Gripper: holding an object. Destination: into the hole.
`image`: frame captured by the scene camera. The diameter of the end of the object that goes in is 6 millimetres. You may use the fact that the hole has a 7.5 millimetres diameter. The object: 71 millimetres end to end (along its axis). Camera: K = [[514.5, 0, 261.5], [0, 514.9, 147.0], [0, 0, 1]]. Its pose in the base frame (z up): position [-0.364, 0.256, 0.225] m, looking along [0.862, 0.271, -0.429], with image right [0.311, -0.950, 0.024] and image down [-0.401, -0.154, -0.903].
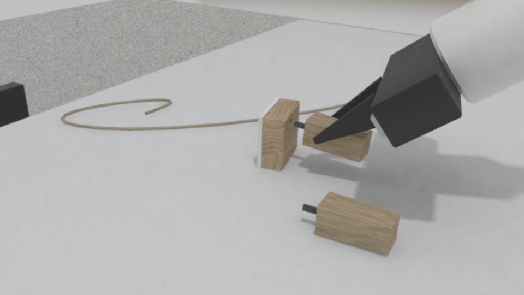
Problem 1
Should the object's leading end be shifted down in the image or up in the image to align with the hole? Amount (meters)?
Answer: 0.000 m
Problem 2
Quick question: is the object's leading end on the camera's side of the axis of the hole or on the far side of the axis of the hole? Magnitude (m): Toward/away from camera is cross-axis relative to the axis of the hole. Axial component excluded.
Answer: Hard to tell from this view: somewhere between 0.002 m to the far side and 0.020 m to the far side. I'd look again from closer, or from another side.
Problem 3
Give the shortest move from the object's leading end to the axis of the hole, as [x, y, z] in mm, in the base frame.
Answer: [-3.7, 0.0, 1.6]
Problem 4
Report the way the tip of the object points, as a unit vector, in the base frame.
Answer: [0.22, 0.97, 0.08]
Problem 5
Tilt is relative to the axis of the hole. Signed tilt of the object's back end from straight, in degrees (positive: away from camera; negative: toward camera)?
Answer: -10°
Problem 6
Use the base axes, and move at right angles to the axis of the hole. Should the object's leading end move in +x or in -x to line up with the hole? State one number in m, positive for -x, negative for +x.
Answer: +0.004
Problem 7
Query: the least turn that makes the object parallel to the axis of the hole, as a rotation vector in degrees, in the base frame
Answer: [-4, 0, 13]
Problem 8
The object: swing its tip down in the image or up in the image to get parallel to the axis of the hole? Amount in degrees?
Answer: down, 9 degrees
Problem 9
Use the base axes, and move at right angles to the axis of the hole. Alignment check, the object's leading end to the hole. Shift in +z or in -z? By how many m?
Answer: +z, 0.002 m
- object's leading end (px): (294, 123)
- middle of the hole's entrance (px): (290, 122)
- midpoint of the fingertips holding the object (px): (318, 133)
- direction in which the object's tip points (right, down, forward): [-0.85, -0.31, 0.42]
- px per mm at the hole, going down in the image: 1.1
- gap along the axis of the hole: 0.003 m
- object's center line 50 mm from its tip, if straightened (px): (347, 131)
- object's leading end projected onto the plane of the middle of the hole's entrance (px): (291, 122)
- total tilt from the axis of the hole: 13 degrees
